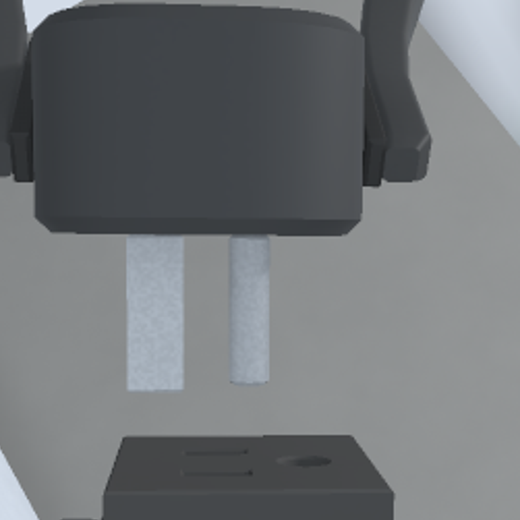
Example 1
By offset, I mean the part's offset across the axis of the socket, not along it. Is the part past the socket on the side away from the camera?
No

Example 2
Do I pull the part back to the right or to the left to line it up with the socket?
right

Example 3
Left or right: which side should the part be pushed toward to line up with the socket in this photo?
right
